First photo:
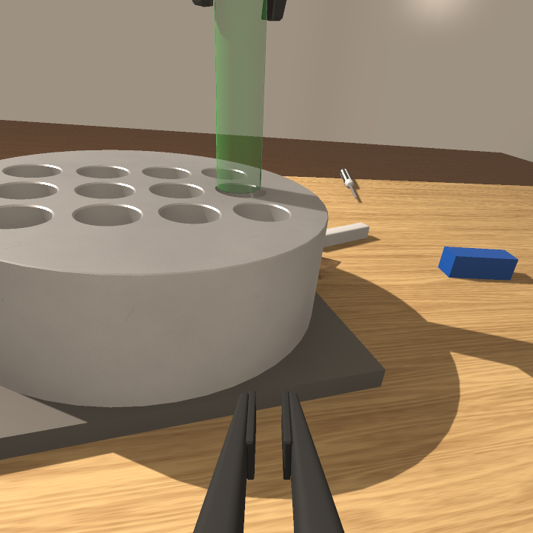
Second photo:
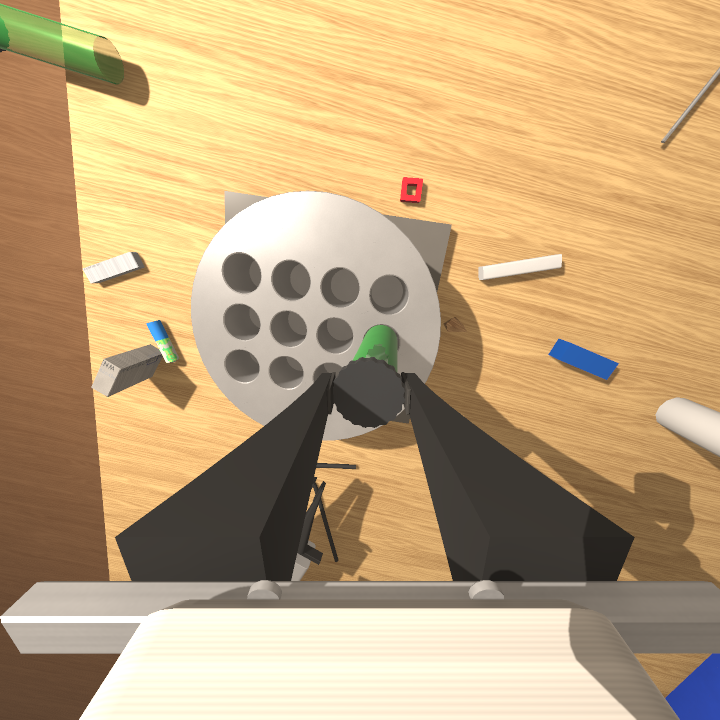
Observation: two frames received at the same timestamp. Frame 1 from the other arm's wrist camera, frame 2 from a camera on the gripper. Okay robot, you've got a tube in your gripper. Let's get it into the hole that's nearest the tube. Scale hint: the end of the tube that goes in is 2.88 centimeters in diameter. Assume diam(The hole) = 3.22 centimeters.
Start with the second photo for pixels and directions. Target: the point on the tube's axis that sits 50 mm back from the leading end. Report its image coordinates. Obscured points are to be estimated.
(376, 357)
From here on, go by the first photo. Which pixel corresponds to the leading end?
(238, 187)
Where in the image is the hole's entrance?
(241, 190)
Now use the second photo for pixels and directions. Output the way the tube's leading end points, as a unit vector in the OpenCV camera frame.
[0.11, -0.31, 0.95]
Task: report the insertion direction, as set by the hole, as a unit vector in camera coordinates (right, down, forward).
[0.04, -0.31, 0.95]
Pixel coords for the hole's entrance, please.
(381, 343)
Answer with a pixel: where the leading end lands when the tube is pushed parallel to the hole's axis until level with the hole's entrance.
(380, 340)
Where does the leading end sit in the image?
(380, 341)
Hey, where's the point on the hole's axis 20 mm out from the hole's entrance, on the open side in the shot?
(381, 349)
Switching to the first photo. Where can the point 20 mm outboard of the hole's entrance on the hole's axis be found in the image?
(243, 159)
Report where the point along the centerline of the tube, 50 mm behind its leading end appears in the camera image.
(239, 107)
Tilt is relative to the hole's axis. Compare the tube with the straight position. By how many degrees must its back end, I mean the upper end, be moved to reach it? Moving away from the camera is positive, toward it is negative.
+2°
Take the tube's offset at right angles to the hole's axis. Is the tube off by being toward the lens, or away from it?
Away from the lens, 2 mm.
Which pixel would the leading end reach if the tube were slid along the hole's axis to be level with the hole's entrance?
(238, 189)
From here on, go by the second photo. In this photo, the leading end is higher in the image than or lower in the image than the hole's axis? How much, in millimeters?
Higher, 2 mm
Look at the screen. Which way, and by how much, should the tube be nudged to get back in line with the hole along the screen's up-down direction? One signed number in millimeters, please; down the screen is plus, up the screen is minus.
+2 mm
